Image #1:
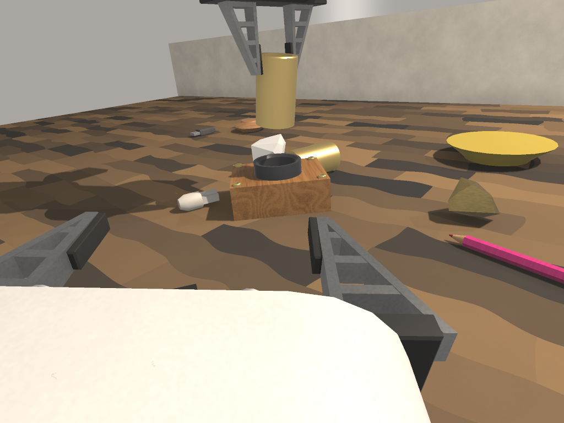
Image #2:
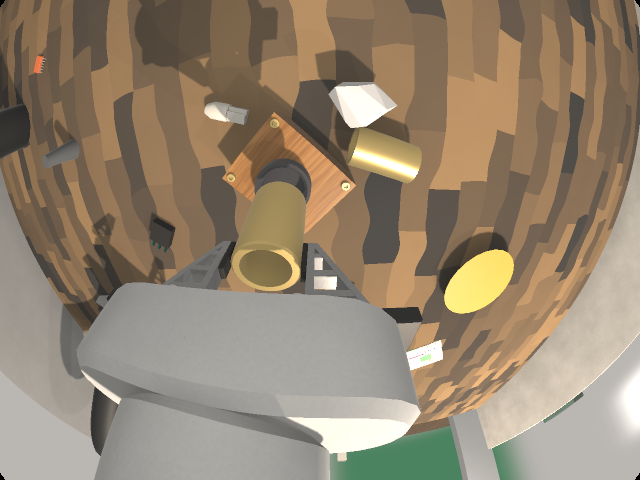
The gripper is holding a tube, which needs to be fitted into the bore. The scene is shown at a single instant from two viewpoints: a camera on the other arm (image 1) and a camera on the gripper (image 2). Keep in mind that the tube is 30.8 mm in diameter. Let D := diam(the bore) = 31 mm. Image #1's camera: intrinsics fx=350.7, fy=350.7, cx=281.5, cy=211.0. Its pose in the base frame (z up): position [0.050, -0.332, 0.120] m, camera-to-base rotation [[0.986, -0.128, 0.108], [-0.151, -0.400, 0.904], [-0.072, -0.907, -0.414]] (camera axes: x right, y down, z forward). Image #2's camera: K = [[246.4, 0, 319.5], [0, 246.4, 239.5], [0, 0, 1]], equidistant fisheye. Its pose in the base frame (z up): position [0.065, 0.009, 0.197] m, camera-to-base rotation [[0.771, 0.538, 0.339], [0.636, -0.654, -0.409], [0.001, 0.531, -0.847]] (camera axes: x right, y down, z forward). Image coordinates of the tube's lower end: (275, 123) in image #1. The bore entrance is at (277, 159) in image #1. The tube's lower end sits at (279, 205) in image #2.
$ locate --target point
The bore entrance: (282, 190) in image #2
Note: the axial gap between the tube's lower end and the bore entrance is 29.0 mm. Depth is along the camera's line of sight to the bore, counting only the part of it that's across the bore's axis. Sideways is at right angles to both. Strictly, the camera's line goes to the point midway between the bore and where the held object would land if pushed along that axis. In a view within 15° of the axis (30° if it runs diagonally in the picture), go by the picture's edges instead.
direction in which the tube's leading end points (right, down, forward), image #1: [-0.04, 0.87, 0.49]
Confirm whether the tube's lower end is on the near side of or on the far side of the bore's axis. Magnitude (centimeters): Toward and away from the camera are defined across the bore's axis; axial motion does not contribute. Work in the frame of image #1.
0.29 cm to the far side
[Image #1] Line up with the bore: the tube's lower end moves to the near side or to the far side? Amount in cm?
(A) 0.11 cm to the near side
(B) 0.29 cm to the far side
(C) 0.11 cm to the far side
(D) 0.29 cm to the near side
D
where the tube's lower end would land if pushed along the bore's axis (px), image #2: (285, 188)
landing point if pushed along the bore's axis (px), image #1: (277, 158)
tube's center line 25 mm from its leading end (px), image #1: (276, 91)
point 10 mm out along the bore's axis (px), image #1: (276, 147)
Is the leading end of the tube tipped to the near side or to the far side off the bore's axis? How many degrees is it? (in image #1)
5° to the far side
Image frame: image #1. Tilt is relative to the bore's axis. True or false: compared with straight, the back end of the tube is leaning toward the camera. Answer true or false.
true
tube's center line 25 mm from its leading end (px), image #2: (273, 232)
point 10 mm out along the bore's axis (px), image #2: (280, 195)
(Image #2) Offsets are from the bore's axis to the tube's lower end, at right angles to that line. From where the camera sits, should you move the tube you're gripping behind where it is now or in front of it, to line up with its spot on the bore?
Behind
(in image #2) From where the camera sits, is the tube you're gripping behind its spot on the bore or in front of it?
In front
